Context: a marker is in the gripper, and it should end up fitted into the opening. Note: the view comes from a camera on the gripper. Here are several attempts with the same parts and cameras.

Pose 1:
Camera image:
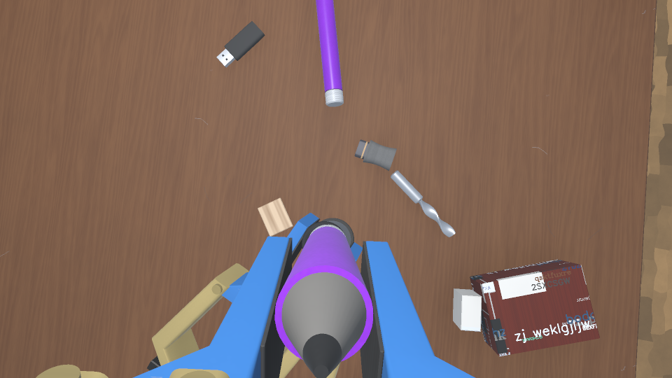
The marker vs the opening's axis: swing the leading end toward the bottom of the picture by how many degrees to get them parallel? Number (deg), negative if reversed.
3

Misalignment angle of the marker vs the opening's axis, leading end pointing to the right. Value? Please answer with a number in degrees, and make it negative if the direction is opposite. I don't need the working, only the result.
-5

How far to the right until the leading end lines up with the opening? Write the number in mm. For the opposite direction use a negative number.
-1.9

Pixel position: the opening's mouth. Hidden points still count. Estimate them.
x=324, y=244

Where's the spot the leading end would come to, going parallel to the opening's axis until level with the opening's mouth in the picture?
x=328, y=243

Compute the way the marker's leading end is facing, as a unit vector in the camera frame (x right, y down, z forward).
[-0.01, 0.02, 1.00]

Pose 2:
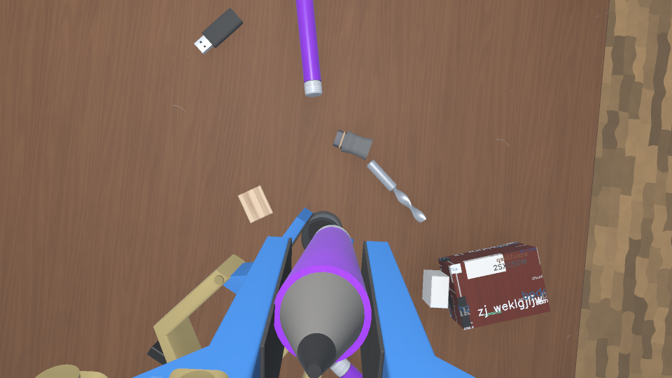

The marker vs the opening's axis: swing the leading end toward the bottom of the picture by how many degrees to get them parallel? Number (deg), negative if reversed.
0

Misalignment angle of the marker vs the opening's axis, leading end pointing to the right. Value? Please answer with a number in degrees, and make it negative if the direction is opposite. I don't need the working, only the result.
1

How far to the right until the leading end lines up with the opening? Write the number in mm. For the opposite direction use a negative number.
-4.5

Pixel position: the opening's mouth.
x=321, y=238

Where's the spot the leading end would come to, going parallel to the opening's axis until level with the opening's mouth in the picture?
x=331, y=238

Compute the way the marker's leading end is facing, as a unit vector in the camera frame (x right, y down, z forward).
[0.02, 0.02, 1.00]

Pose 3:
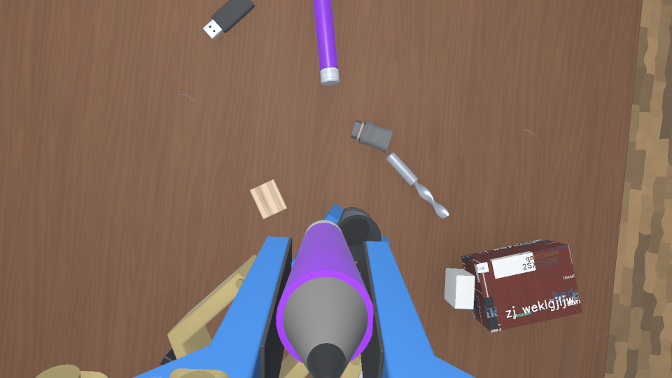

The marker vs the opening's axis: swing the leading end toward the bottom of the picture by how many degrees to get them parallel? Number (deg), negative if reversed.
1

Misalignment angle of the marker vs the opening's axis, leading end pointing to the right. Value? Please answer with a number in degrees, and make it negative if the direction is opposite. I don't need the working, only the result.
-1

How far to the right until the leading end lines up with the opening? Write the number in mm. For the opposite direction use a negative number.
13.9

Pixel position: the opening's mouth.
x=357, y=238

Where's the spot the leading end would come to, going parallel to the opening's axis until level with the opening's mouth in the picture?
x=323, y=239

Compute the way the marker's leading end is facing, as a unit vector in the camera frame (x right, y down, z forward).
[-0.02, -0.01, 1.00]

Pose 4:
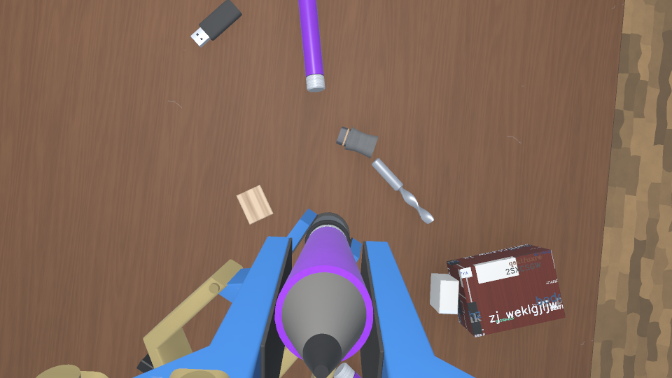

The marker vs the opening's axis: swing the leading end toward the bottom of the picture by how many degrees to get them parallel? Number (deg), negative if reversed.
0

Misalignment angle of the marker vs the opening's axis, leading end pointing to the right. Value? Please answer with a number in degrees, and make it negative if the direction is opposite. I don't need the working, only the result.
0

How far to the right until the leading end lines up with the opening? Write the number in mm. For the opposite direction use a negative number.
0.0

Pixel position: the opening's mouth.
x=327, y=242

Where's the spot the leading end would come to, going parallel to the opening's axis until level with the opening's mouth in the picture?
x=327, y=242

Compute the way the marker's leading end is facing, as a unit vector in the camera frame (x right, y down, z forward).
[-0.01, 0.02, 1.00]

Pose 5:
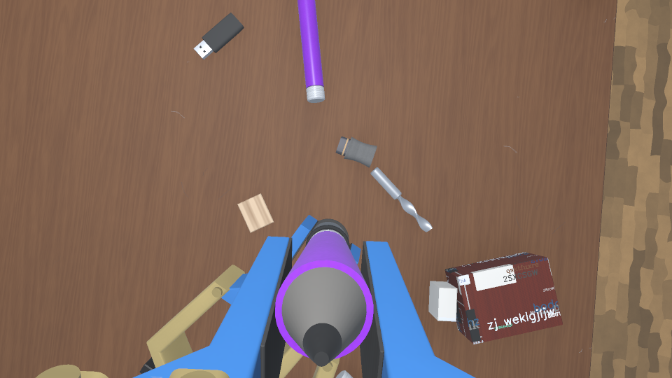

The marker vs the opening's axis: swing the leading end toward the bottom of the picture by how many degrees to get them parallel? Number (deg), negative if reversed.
0

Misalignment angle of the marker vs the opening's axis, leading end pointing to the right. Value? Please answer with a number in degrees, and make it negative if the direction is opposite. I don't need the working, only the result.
0

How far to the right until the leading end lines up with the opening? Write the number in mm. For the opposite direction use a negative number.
0.0

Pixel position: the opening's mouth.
x=327, y=247

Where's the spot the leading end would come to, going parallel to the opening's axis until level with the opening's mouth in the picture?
x=327, y=246

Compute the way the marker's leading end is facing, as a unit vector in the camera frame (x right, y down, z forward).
[-0.01, 0.05, 1.00]

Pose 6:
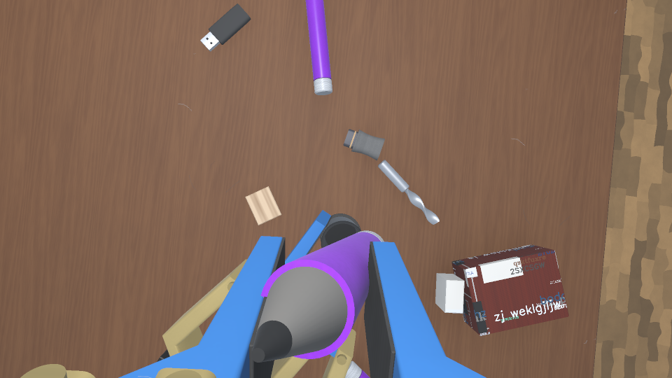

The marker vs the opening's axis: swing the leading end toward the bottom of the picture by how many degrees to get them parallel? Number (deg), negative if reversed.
-2

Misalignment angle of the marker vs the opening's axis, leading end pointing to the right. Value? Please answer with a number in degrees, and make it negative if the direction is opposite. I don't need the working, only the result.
11

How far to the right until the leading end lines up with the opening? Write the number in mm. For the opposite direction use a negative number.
-9.1

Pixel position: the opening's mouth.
x=343, y=242

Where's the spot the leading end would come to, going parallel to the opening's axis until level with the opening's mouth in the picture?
x=364, y=246

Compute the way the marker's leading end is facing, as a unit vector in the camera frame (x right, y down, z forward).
[0.18, 0.05, 0.98]

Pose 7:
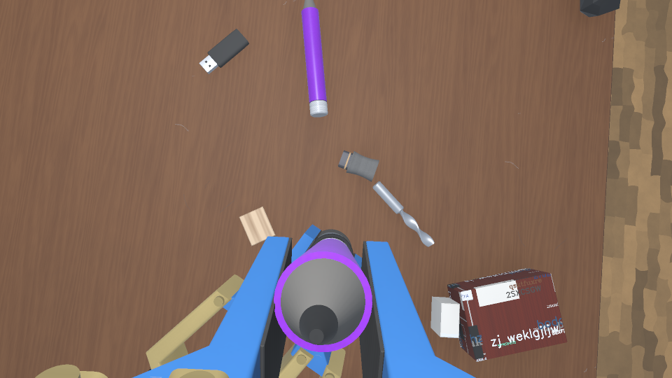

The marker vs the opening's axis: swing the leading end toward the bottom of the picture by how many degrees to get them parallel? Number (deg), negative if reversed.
0

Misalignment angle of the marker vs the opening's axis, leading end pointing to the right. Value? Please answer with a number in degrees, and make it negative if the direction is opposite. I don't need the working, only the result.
1

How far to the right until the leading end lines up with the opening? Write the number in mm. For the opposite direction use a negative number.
0.2

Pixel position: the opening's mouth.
x=331, y=256

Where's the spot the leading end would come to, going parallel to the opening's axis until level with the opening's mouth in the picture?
x=330, y=256

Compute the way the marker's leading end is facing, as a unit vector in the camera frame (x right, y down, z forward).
[0.01, 0.10, 1.00]

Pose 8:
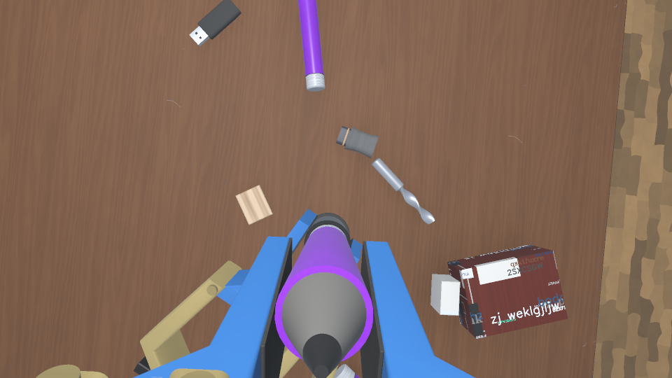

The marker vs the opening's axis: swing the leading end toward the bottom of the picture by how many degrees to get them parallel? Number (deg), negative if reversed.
0

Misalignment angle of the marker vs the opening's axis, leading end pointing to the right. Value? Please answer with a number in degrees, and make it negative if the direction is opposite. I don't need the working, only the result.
0

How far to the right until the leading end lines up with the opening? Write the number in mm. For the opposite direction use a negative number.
0.0

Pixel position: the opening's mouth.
x=327, y=243

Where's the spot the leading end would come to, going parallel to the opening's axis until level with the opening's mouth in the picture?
x=327, y=243

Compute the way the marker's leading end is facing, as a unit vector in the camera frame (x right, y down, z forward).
[-0.01, 0.02, 1.00]
